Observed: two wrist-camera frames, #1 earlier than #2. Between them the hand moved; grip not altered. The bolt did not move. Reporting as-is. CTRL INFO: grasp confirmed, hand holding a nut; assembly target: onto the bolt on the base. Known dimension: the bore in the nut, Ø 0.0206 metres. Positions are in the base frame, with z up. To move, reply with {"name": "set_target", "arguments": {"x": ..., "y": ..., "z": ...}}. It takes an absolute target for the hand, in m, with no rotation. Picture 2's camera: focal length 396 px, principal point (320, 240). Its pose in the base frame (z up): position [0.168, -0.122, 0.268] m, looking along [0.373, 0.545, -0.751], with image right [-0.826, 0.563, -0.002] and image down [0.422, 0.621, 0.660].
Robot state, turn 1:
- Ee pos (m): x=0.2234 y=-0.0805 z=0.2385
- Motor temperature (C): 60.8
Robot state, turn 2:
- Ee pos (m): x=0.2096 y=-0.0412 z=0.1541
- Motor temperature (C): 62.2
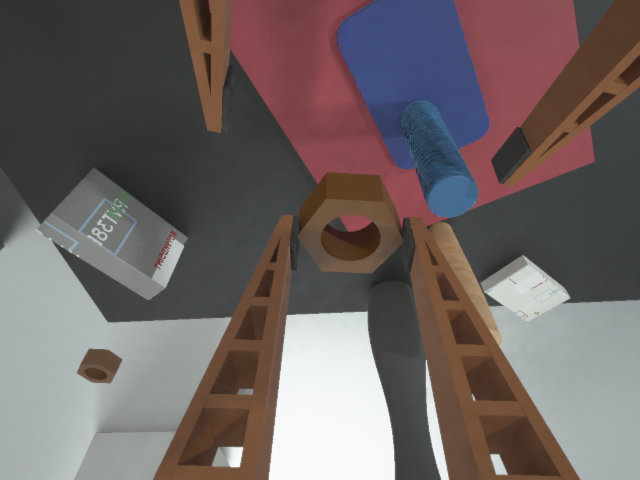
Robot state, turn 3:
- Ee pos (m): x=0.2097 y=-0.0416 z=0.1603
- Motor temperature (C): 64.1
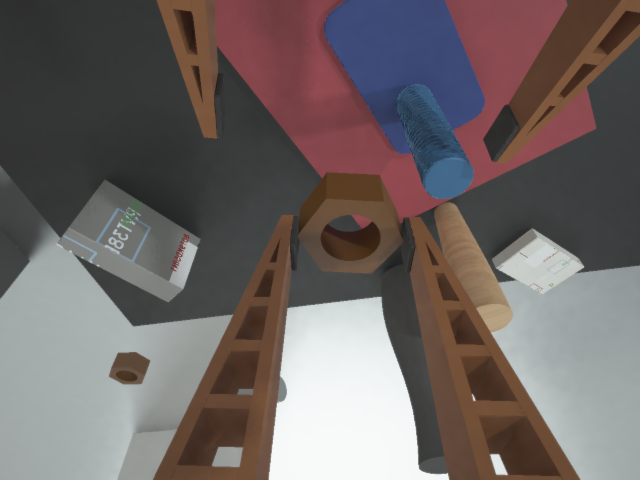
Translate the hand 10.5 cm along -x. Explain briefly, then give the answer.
Now at x=0.2097 y=-0.0416 z=0.1603
Move by x=-0.1050 y=0.0000 z=0.0000
x: 0.2097 - 0.1050 = 0.1047
y: -0.0416 + 0.0000 = -0.0416
z: 0.1603 + 0.0000 = 0.1603
Final answer: {"name": "set_target", "arguments": {"x": 0.1047, "y": -0.0416, "z": 0.1603}}
